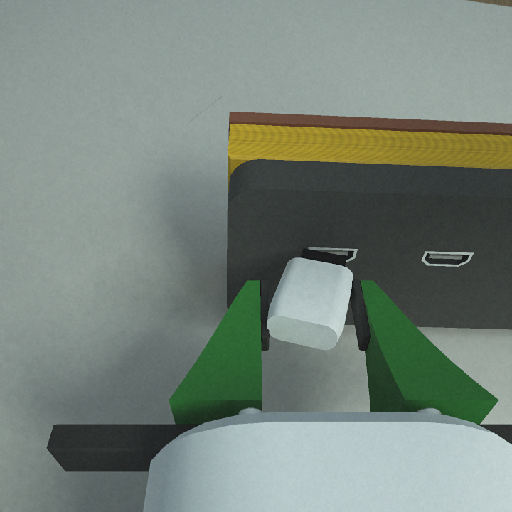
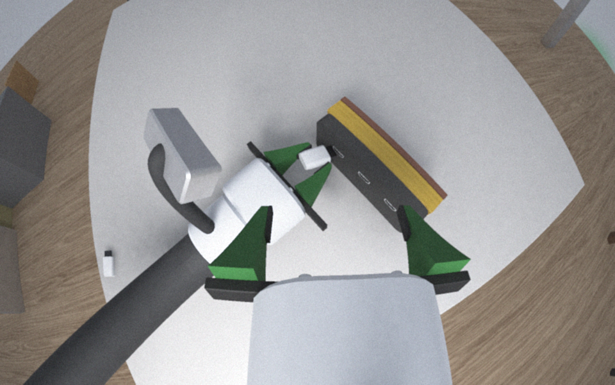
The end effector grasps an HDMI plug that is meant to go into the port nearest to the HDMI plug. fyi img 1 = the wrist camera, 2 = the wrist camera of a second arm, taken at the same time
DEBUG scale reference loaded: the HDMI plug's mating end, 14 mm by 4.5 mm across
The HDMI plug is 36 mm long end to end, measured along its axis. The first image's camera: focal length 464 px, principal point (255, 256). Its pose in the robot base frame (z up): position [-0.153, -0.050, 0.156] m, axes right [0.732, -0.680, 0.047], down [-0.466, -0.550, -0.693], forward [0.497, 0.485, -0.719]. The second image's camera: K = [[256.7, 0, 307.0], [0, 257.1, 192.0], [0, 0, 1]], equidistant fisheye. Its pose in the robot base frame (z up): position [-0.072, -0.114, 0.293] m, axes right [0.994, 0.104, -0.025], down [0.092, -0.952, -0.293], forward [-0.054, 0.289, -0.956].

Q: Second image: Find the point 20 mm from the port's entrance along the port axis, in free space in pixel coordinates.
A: (324, 163)
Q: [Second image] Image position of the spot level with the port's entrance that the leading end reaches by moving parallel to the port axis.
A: (336, 149)
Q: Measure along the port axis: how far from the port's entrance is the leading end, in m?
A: 0.0035 m
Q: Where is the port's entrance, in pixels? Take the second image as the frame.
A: (338, 152)
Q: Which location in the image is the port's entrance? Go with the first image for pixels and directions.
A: (331, 255)
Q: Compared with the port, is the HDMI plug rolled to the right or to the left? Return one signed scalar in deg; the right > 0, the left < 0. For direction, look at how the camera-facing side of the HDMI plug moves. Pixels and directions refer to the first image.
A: -3
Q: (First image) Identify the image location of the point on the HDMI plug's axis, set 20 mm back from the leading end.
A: (312, 294)
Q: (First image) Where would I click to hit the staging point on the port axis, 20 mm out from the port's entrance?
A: (338, 302)
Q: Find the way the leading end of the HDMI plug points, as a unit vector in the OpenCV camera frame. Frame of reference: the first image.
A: [0.28, -0.54, 0.79]
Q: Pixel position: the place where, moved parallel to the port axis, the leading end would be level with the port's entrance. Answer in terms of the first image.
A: (323, 249)
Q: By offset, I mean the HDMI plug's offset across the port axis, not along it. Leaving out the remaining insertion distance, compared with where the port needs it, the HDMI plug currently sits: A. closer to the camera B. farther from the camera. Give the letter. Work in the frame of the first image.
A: A
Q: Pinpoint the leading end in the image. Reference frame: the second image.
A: (333, 151)
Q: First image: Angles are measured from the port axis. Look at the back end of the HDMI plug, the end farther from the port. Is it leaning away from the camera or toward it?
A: Toward it
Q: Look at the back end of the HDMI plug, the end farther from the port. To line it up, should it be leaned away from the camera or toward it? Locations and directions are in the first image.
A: Away
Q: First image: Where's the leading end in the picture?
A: (324, 257)
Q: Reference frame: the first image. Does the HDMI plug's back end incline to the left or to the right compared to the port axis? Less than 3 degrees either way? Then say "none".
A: left
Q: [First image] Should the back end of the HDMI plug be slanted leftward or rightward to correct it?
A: It should be slanted rightward.
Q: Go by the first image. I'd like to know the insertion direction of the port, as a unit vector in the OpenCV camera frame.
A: [0.00, -0.72, 0.69]
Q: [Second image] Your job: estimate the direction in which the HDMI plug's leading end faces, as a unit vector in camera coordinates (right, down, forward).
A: [0.90, -0.33, 0.27]
